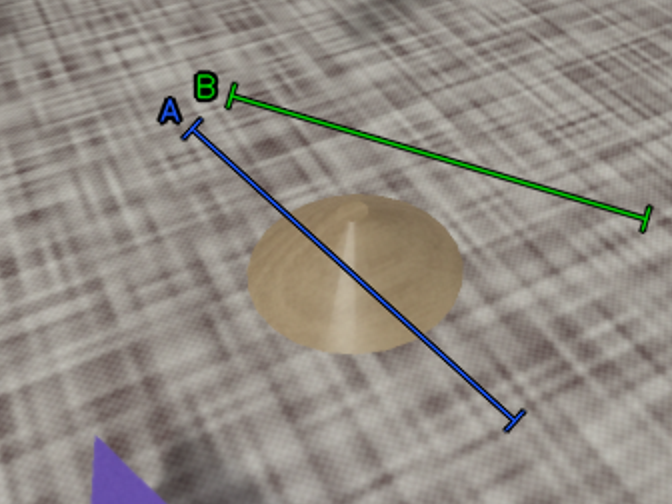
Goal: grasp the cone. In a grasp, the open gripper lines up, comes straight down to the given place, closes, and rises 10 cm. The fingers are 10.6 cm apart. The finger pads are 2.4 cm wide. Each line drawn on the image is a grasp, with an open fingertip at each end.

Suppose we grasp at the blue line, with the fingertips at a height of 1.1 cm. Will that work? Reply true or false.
false
